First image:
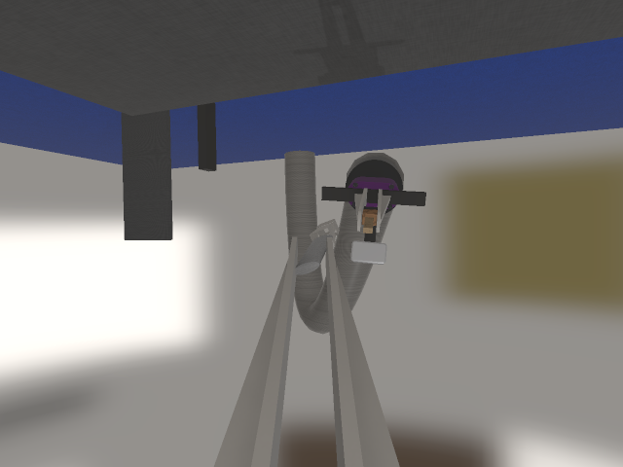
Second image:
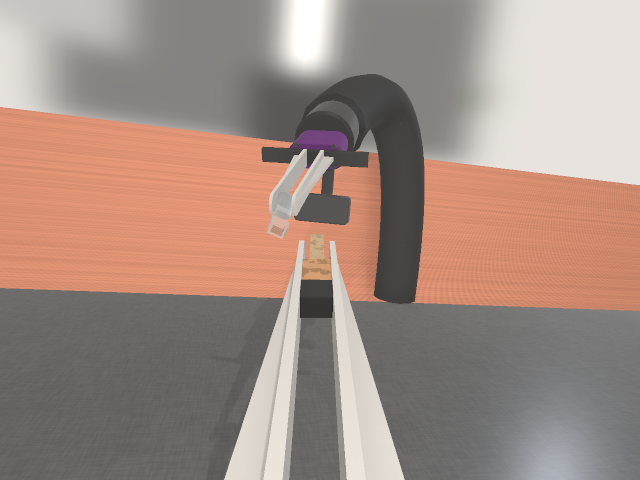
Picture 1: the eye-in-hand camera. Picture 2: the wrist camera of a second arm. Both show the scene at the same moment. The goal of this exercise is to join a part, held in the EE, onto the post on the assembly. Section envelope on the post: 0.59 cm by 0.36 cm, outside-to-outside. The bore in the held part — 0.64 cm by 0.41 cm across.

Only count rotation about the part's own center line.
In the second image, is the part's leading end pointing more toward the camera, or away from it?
toward

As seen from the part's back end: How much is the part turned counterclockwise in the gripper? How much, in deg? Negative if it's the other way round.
24
